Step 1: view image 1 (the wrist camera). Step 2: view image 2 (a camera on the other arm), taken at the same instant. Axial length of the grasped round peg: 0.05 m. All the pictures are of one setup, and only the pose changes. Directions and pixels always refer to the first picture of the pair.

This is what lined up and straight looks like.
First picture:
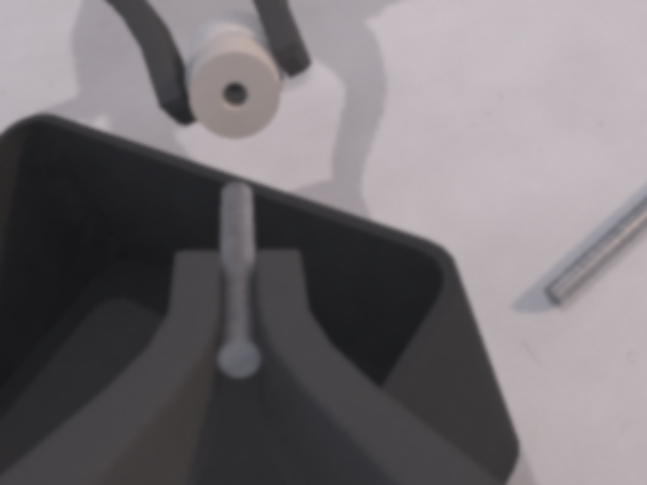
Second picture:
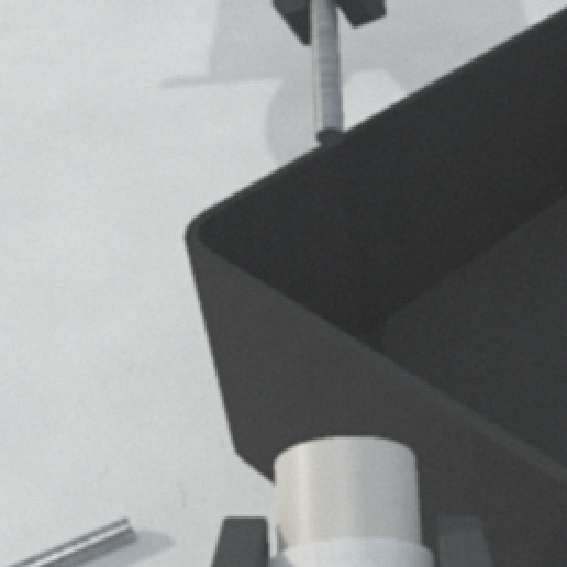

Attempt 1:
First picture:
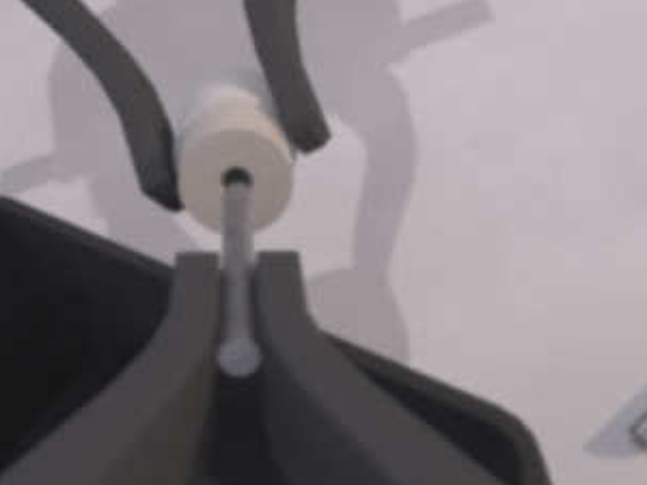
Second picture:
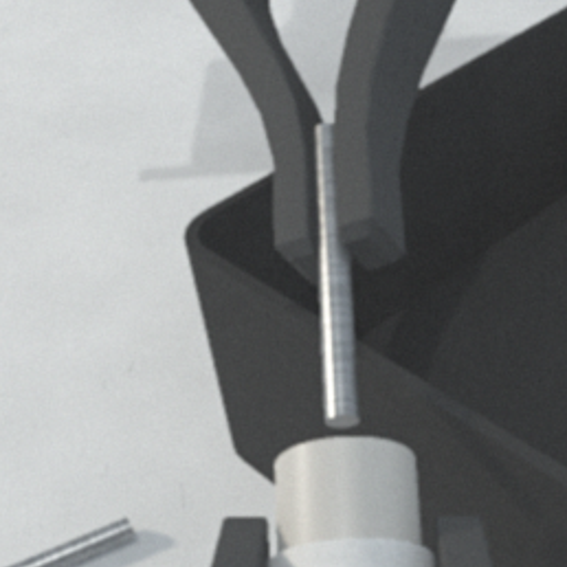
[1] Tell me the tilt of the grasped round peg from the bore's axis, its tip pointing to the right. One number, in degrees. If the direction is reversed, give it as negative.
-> 0
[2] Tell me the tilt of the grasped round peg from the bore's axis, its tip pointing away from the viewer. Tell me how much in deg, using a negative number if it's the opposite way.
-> 0
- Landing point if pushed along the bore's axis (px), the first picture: [236, 182]
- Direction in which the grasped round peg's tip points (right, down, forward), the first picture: [-0.01, -0.26, 0.97]
